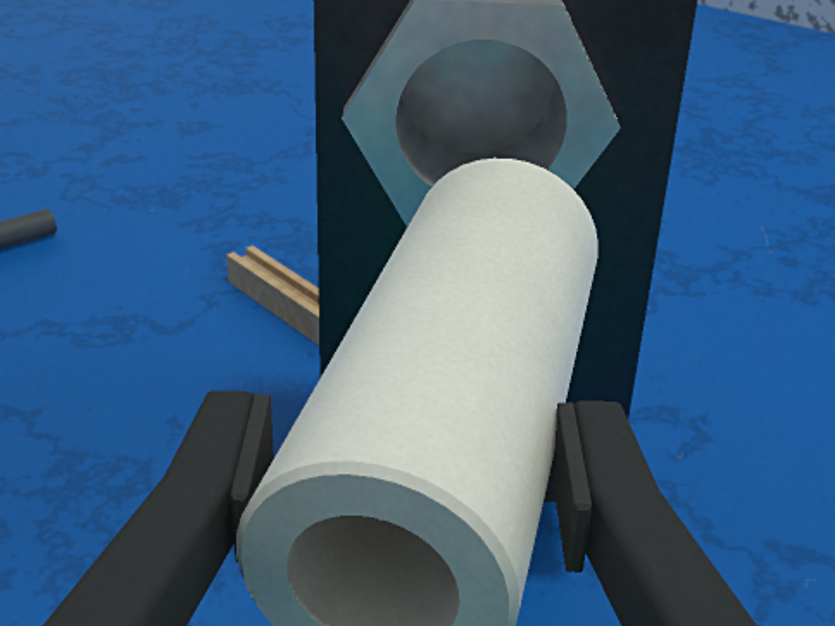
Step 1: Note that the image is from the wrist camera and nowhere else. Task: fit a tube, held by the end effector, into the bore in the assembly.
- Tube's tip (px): (504, 245)
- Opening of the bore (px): (481, 123)
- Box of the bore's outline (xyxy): [396, 39, 566, 200]
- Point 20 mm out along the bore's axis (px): (485, 169)
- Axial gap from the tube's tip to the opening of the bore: 26 mm
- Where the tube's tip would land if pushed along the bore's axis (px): (496, 177)
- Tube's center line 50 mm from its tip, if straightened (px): (526, 436)

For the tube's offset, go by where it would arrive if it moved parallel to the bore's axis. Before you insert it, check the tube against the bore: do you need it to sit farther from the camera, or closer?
Closer

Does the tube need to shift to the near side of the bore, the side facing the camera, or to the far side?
near

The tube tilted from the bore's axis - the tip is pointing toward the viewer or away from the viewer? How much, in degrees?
Away, 3°

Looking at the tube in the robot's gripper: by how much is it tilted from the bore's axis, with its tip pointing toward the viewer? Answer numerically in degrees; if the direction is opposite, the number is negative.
-3

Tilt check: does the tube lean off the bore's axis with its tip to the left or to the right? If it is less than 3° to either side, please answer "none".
Right

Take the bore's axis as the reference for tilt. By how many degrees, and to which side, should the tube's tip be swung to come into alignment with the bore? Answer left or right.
13 degrees, left

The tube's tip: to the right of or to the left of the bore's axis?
Right

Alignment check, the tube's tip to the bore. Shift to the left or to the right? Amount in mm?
Left, 2 mm
